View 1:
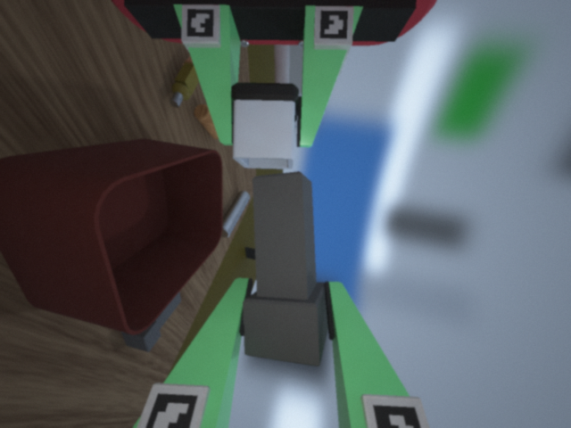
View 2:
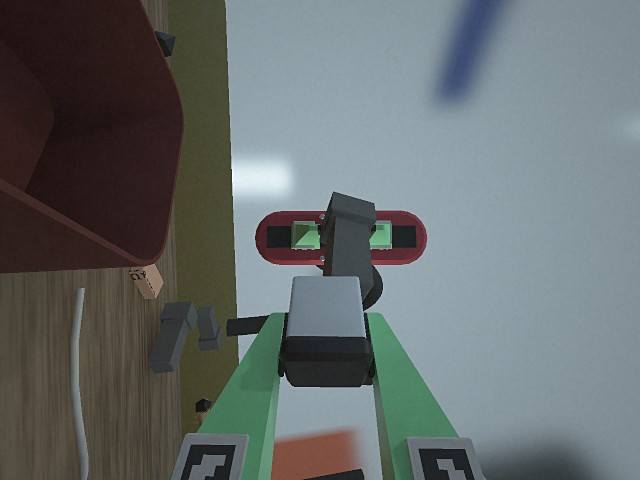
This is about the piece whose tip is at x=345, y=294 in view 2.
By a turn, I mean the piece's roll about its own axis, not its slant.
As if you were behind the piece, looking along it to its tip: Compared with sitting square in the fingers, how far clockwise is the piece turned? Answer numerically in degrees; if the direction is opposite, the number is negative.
-16
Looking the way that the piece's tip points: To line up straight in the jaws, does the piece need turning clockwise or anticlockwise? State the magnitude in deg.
16 deg clockwise
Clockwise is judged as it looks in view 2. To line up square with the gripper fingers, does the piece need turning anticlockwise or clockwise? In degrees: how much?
16 deg anticlockwise
